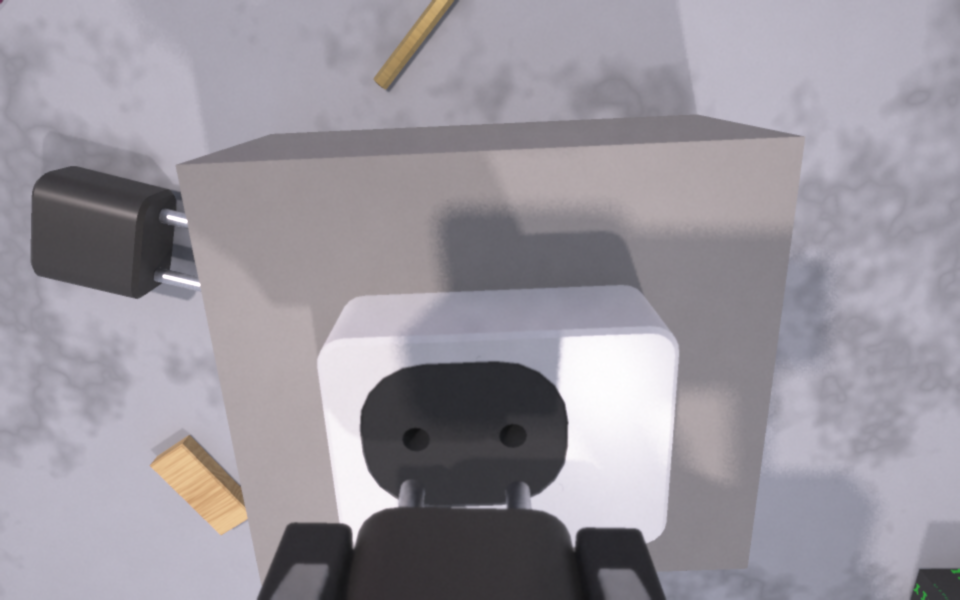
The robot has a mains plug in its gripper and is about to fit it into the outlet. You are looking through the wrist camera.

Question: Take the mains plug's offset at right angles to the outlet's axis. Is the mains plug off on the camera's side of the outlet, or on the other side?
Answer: the other side
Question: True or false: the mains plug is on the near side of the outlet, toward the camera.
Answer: False
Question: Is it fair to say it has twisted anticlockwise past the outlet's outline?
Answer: No
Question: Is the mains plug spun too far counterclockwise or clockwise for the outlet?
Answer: Clockwise
